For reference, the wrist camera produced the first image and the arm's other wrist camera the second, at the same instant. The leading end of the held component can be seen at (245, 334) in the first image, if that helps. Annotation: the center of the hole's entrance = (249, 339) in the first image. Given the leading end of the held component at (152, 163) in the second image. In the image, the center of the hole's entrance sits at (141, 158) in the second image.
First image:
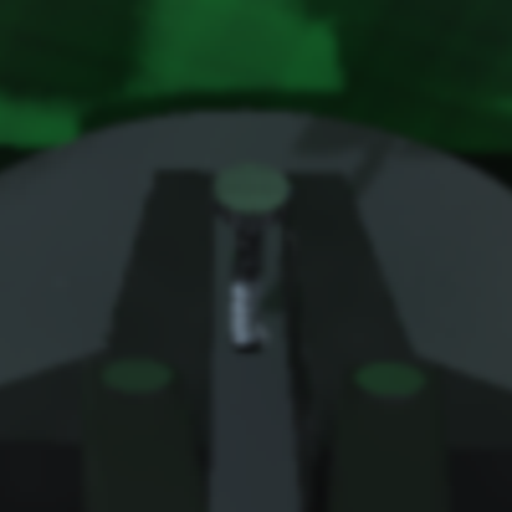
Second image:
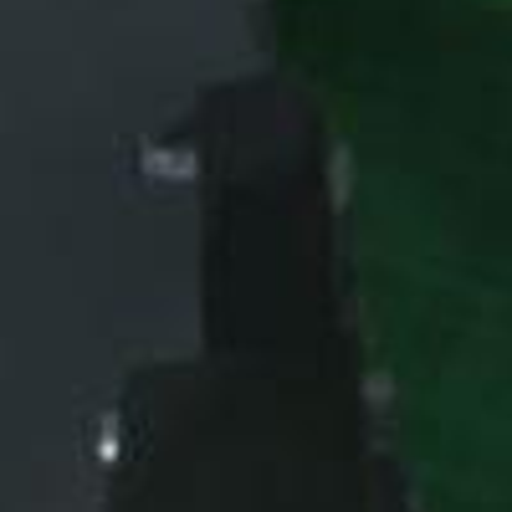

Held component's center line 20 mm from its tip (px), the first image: (251, 192)
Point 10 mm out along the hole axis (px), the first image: (251, 274)
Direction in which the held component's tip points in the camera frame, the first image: [0.01, 0.79, 0.61]
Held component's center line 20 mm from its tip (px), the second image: (335, 176)
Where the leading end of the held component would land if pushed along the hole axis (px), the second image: (137, 161)
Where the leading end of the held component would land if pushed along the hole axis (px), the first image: (244, 345)
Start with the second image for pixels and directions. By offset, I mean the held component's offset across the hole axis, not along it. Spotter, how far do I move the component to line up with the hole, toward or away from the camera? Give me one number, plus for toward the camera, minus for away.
-1.0 mm
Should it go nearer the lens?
No
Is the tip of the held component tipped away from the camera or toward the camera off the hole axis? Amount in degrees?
Toward, 1°
